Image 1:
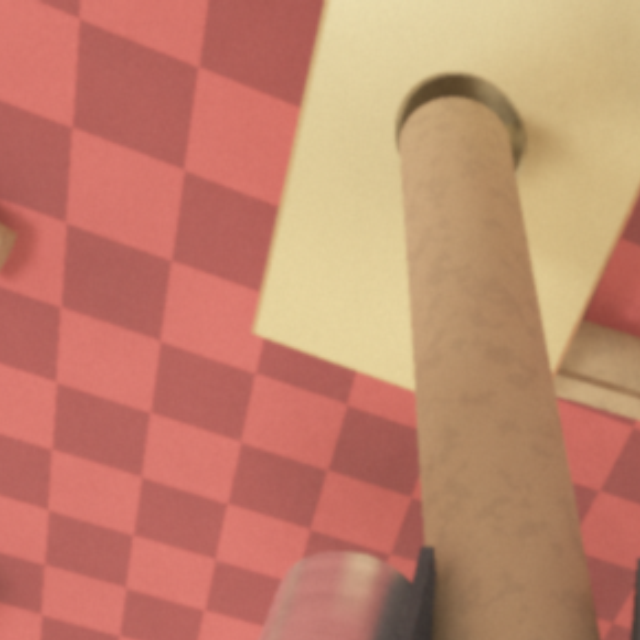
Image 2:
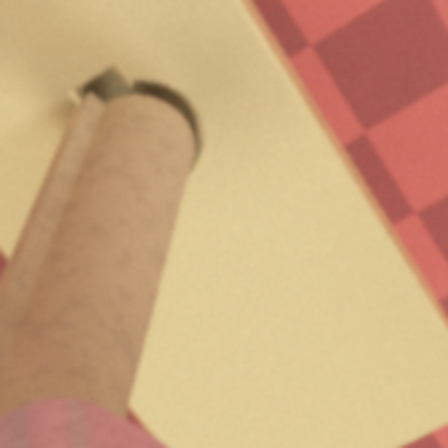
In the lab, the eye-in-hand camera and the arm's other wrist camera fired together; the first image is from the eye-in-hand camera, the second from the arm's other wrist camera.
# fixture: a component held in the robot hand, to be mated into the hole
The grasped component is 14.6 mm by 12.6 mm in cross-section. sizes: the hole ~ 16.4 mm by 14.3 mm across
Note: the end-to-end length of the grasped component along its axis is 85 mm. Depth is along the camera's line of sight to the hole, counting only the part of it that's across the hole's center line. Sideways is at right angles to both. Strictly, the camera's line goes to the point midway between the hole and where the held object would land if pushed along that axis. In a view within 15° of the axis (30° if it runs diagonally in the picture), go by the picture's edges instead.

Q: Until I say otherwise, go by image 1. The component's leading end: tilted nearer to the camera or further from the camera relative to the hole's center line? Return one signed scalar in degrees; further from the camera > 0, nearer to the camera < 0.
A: -5

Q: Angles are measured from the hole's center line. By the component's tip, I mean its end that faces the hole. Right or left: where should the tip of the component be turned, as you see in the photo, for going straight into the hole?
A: right

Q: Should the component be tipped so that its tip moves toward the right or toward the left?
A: Its tip should move toward the right.

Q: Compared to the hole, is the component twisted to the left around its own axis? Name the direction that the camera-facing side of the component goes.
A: yes

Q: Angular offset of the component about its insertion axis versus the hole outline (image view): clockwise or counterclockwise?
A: counterclockwise
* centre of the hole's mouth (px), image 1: (461, 140)
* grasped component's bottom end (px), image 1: (455, 149)
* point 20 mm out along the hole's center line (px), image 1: (433, 214)
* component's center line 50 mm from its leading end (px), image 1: (495, 473)
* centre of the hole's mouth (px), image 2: (136, 141)
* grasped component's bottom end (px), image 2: (138, 145)
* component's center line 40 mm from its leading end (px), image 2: (65, 367)
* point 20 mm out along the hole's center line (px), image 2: (156, 229)
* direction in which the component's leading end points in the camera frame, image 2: [0.27, -0.57, 0.78]
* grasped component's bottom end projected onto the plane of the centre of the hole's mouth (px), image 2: (137, 137)
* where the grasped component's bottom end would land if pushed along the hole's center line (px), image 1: (457, 142)
